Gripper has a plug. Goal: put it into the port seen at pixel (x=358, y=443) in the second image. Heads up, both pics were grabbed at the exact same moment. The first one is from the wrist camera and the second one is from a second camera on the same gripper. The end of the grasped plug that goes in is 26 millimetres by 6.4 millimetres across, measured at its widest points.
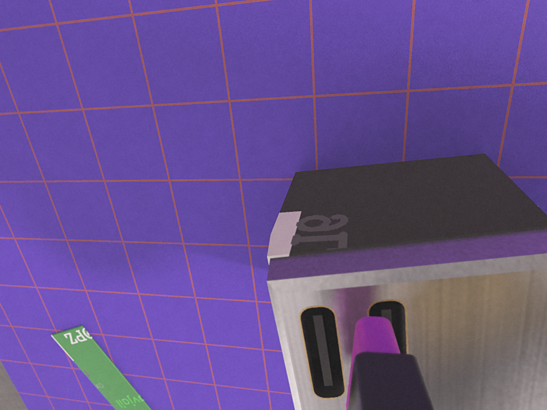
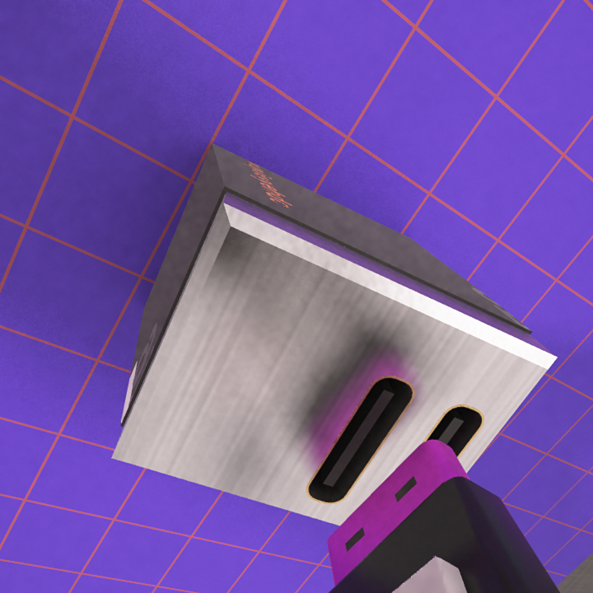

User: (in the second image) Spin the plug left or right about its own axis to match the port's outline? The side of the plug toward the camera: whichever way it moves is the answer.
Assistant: Left
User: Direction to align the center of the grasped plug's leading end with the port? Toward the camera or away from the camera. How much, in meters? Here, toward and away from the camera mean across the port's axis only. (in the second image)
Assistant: Toward, 0.0061 m
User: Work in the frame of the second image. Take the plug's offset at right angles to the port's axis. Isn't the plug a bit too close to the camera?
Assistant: No
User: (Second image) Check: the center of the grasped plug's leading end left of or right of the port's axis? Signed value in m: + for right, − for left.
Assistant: 0.0017
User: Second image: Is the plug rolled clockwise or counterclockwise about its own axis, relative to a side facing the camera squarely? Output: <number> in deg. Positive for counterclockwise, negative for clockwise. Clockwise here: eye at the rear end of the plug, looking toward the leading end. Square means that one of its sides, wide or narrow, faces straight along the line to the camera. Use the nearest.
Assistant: 35
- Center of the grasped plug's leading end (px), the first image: (367, 368)
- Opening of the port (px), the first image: (389, 350)
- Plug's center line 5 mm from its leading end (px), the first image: (371, 391)
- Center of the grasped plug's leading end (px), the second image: (387, 499)
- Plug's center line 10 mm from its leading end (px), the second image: (408, 558)
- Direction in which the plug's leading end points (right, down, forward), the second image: [-0.09, -0.39, 0.92]
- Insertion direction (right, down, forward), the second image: [-0.09, -0.39, 0.92]
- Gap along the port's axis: 0.0068 m
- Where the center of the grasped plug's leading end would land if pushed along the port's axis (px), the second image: (376, 467)
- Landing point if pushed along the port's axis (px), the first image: (362, 341)
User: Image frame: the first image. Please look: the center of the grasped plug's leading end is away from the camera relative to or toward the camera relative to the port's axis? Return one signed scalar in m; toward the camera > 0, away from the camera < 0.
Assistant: 0.0037
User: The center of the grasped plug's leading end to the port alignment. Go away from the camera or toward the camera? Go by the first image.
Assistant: Away
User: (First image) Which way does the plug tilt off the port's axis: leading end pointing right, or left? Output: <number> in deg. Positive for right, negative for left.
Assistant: 0
